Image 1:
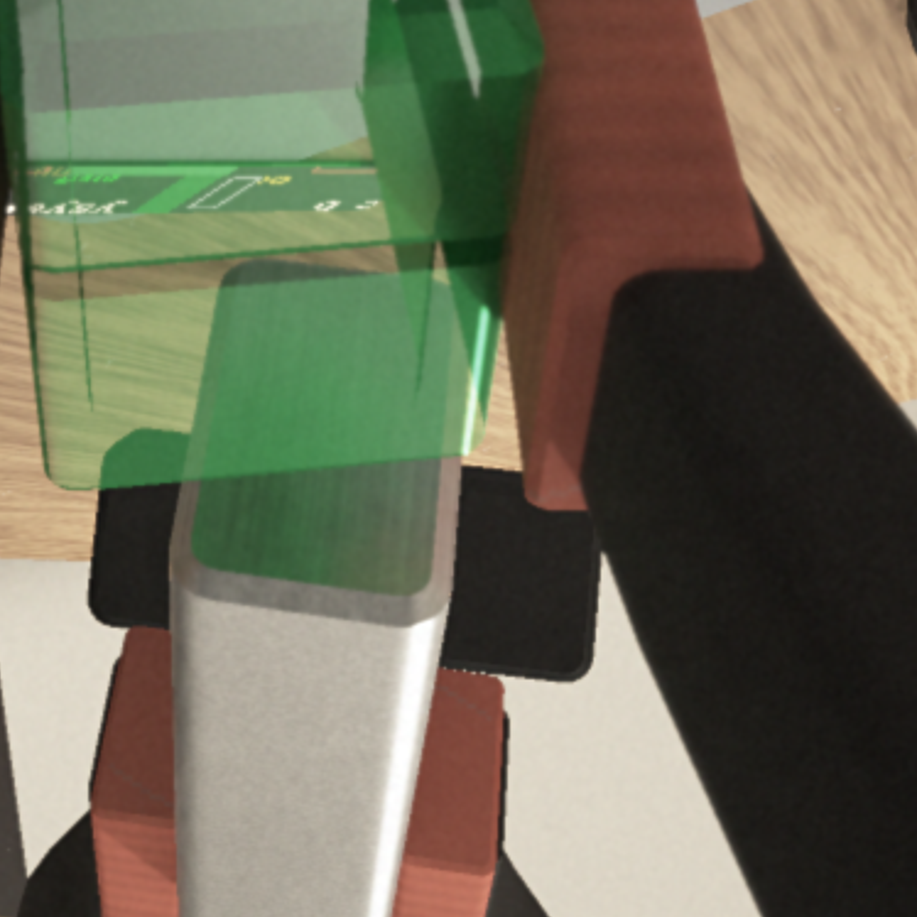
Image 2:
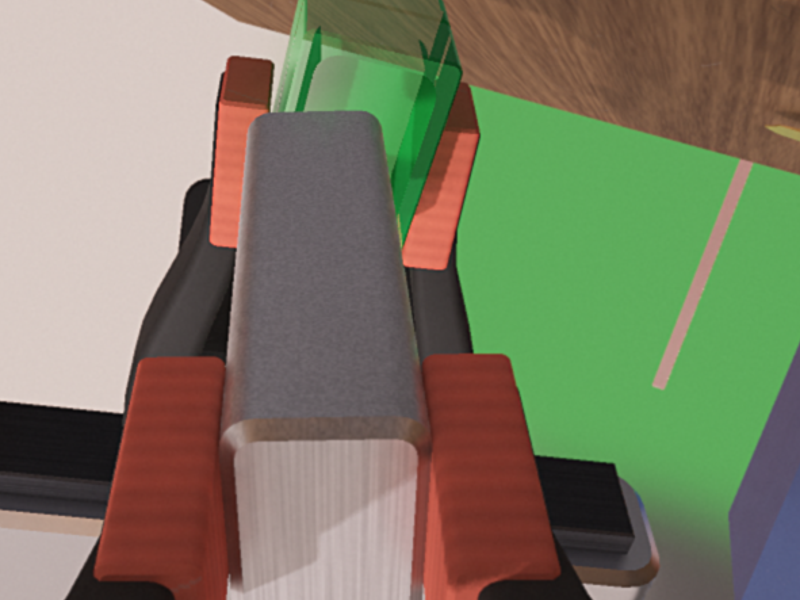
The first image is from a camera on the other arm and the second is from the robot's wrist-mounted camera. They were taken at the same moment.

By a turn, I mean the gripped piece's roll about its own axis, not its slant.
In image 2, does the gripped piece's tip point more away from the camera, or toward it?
away
